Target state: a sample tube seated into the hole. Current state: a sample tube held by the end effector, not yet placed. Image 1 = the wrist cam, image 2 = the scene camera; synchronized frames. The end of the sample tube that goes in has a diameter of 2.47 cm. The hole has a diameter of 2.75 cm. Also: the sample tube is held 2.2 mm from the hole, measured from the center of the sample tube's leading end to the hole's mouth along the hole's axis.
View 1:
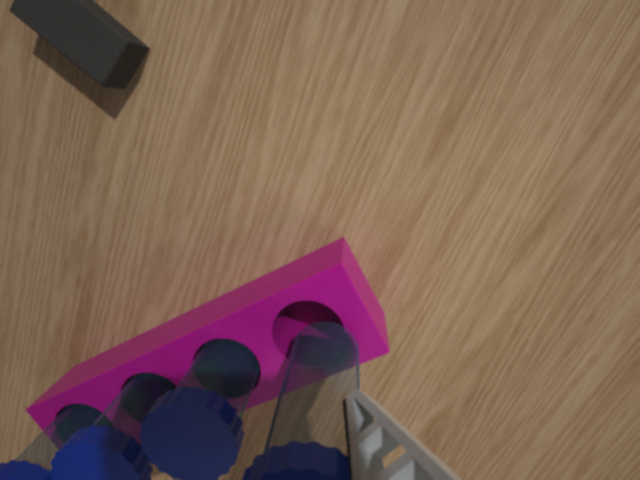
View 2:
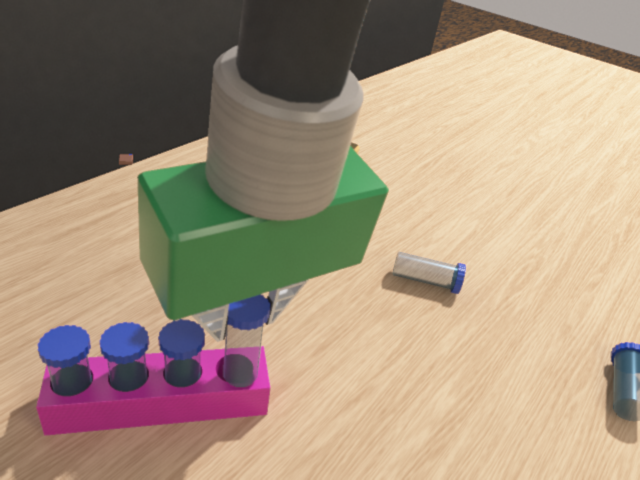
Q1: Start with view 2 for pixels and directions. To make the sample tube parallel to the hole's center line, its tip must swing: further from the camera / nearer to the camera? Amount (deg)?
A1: Further, 1°
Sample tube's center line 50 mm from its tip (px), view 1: (312, 458)
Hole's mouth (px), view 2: (234, 368)
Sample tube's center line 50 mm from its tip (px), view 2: (244, 324)
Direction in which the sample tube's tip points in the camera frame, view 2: [-0.14, 0.80, 0.58]
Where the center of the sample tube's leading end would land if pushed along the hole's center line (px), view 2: (240, 376)

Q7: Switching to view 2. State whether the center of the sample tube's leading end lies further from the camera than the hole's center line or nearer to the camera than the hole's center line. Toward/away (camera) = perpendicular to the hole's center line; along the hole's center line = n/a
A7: Nearer
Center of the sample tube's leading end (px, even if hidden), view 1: (325, 350)
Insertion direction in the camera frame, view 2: [-0.13, 0.79, 0.59]
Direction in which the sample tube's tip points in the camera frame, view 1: [0.08, -0.28, 0.96]
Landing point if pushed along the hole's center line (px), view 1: (326, 346)
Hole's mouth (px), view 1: (308, 333)
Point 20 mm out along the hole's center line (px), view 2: (235, 349)
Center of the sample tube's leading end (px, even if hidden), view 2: (240, 374)
